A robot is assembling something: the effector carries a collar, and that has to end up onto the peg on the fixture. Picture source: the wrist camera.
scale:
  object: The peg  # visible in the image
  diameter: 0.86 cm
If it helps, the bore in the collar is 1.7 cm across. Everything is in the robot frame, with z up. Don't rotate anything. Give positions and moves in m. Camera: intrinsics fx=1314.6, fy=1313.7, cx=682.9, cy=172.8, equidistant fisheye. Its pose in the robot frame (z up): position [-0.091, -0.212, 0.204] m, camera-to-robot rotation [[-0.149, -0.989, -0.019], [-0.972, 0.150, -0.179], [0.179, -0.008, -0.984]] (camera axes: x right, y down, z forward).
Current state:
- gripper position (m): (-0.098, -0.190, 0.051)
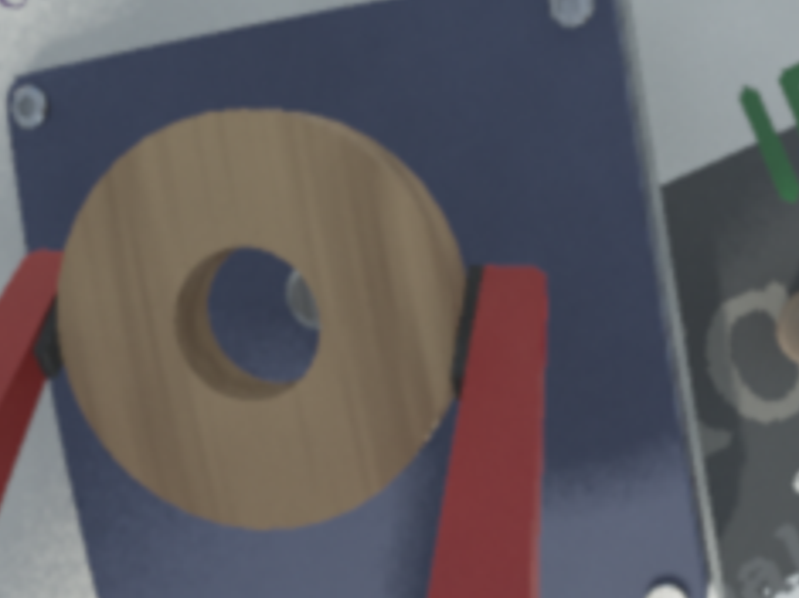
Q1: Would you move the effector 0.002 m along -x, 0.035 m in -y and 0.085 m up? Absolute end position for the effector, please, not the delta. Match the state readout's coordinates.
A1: (-0.100, -0.225, 0.136)
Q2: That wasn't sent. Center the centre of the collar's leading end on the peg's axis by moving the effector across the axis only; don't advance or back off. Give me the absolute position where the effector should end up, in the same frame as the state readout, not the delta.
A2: (-0.098, -0.191, 0.051)
